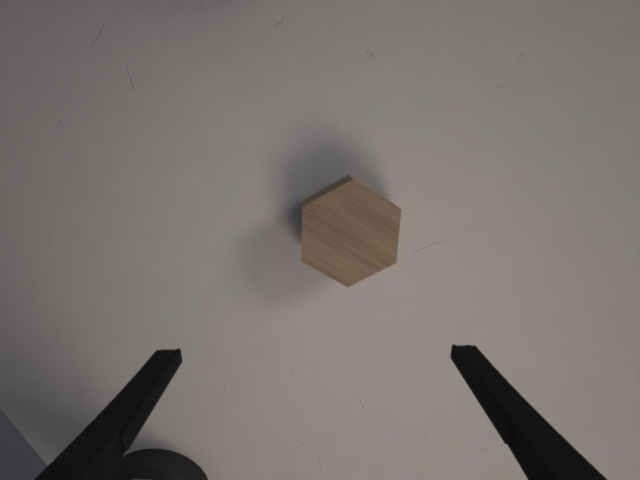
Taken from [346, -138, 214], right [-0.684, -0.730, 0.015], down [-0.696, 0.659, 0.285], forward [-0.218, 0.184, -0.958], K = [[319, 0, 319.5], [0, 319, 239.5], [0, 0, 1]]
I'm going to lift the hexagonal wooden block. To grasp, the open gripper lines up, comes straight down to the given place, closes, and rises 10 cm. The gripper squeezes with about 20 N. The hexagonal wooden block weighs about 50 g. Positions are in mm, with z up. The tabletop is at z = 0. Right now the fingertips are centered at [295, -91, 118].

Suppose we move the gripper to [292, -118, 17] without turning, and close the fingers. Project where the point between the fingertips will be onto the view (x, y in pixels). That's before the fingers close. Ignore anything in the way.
[348, 231]

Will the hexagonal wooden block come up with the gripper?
Yes.

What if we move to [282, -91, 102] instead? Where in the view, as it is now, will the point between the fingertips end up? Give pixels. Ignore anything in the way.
[337, 347]

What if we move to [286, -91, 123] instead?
[334, 378]

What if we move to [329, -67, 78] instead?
[226, 283]

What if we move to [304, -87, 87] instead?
[295, 300]
